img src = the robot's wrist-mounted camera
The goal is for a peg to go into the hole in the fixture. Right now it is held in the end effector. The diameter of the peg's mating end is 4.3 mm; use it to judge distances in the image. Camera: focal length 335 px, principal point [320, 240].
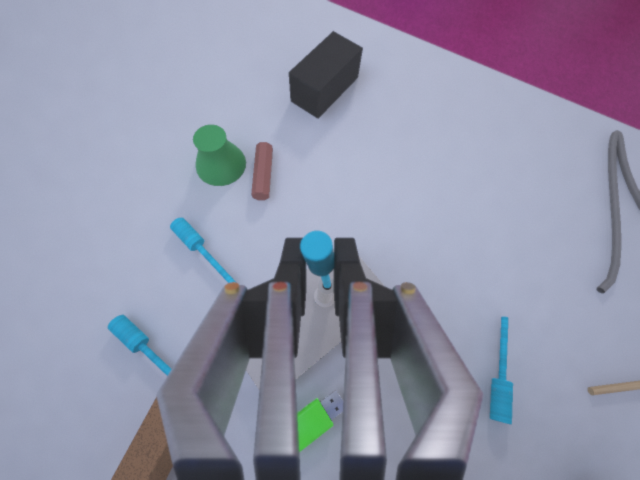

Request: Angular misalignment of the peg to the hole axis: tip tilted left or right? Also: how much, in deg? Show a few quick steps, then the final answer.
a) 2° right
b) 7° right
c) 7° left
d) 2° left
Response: Tip at [327, 284]
50 mm back along its center line: [319, 256]
If it were straight, that would be at [333, 255]
The difference has a component of 14.1 px left
At about 2.46 px/mm, that's 14.1 / 2.46 = 5.7 mm
Its top leans asin(5.7 / 50) = 7° that way, so its tip points right
So: b

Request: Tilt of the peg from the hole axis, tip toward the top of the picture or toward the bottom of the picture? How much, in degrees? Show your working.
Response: Tip at [327, 284]
50 mm back along its center line: [319, 256]
If it were straight, that would be at [333, 255]
The difference has a component of 0.5 px toward the bottom of the picture
At about 2.35 px/mm, that's 0.5 / 2.35 = 0.2 mm
Its top leans asin(0.2 / 50) = 0° that way
So: 0°

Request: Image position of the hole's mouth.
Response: [327, 285]

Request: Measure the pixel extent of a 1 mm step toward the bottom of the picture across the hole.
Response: 1.8

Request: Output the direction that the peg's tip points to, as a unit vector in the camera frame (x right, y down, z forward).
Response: [0.08, 0.35, 0.93]

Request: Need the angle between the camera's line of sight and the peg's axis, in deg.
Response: 14°

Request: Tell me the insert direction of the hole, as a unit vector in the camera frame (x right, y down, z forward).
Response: [-0.03, 0.36, 0.93]

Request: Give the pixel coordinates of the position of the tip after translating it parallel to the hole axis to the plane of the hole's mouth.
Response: [326, 285]
